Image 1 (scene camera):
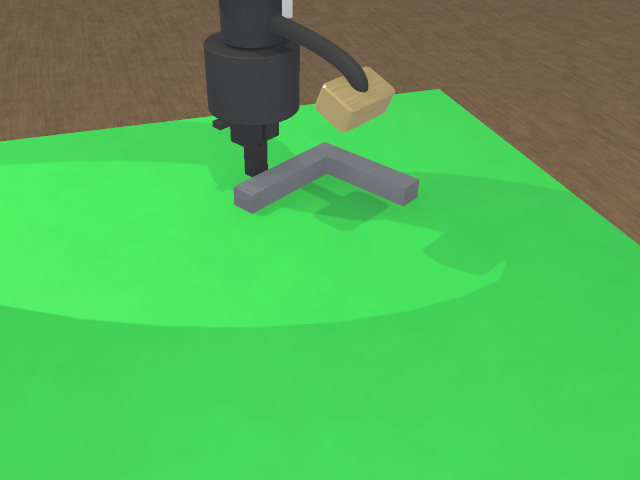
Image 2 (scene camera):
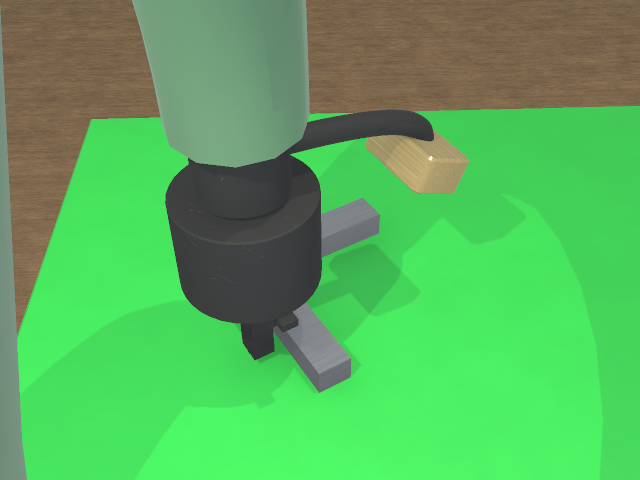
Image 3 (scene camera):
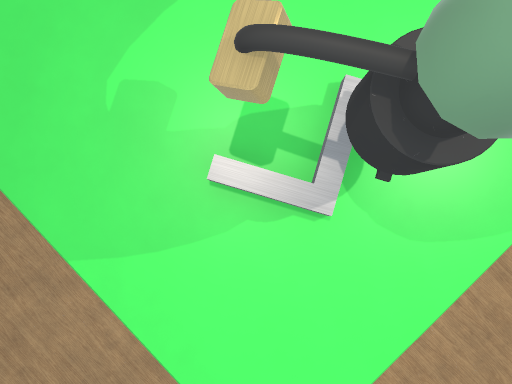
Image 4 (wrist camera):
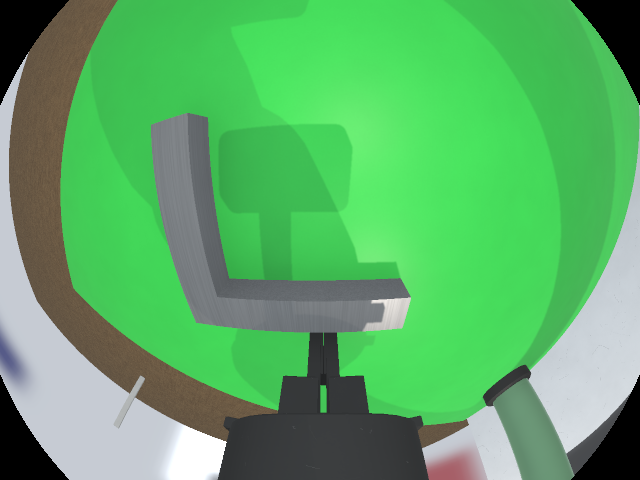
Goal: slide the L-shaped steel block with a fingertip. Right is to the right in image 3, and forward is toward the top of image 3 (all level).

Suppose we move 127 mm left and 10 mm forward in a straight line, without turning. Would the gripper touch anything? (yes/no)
yes
